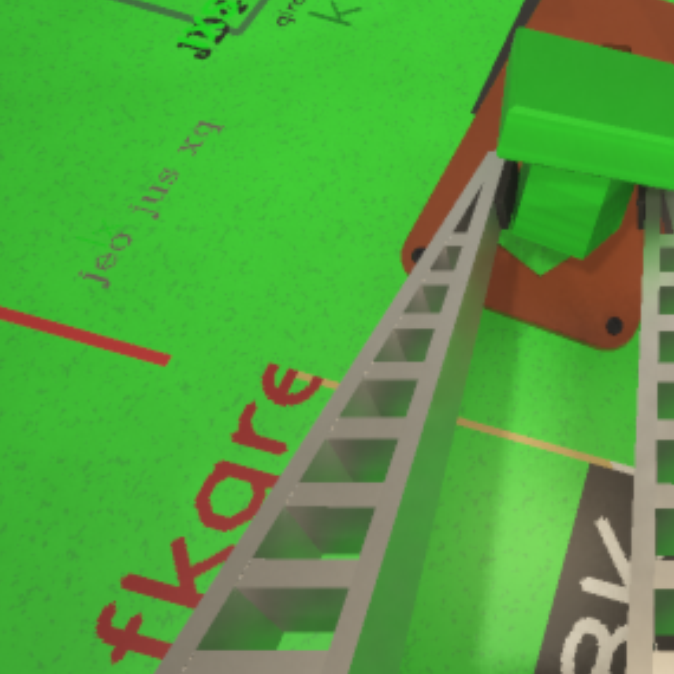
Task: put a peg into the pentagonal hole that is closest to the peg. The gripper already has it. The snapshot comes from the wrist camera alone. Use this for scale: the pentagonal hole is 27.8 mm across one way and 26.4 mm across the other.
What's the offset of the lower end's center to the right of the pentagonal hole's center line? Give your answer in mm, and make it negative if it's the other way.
4.0

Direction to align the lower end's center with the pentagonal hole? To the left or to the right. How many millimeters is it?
4.0 mm left

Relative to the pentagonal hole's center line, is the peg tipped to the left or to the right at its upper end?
right

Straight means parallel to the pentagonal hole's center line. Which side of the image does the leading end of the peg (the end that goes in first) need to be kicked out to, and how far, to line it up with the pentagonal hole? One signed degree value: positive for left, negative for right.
-12°

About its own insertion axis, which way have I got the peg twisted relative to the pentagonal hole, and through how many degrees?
Counterclockwise, through 19 degrees.

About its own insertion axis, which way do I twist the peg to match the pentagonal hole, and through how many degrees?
Clockwise, through 19 degrees.

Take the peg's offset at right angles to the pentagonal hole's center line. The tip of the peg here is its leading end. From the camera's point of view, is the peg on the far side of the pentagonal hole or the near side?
The near side

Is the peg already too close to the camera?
Yes

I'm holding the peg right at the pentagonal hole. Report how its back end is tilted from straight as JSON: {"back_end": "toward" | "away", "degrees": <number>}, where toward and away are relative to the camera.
{"back_end": "away", "degrees": 31}

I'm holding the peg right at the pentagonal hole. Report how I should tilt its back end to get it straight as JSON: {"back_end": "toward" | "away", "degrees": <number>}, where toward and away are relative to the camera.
{"back_end": "toward", "degrees": 31}

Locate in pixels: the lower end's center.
(561, 218)

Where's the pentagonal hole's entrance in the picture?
(544, 218)

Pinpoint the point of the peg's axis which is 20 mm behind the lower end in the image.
(585, 146)

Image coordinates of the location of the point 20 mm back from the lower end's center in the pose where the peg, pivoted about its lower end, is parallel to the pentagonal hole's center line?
(564, 181)

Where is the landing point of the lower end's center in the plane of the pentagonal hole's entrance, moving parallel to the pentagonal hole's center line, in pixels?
(559, 246)
